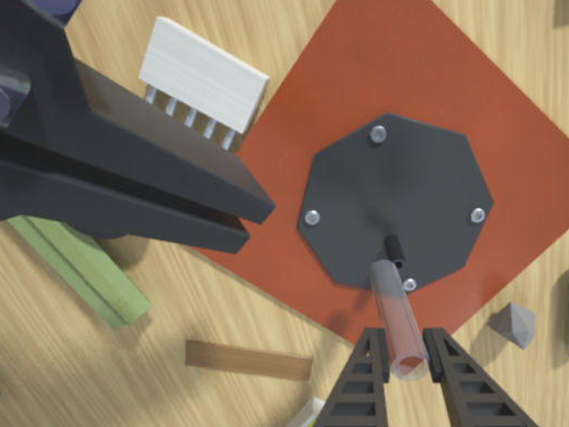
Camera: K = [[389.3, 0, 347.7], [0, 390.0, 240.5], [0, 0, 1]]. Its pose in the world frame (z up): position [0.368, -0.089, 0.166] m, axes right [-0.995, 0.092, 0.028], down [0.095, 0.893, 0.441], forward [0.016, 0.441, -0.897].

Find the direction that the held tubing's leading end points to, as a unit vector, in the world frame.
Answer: [0.05, 0.00, -1.00]

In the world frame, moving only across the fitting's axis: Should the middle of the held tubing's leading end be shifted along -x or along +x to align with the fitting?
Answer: -x

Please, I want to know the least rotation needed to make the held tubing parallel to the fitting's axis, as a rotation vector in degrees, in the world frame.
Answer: [0, 3, 0]

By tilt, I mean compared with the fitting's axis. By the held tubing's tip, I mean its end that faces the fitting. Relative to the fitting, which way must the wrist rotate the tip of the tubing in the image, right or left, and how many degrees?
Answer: Right, 3 degrees

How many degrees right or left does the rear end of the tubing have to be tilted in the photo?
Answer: 3° left.

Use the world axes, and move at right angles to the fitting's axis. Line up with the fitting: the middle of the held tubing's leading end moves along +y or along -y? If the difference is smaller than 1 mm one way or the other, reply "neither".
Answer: neither

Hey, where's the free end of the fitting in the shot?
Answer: [398, 265]

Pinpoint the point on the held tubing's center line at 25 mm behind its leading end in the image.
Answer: [393, 308]

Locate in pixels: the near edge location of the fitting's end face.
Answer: [396, 259]

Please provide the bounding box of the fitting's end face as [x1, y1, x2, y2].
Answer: [391, 259, 405, 271]

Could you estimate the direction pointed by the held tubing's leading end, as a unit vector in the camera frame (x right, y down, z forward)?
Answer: [-0.07, -0.44, 0.90]

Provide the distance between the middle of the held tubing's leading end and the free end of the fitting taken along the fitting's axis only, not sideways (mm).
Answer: 4

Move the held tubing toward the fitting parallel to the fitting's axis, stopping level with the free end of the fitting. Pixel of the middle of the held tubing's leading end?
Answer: [381, 266]
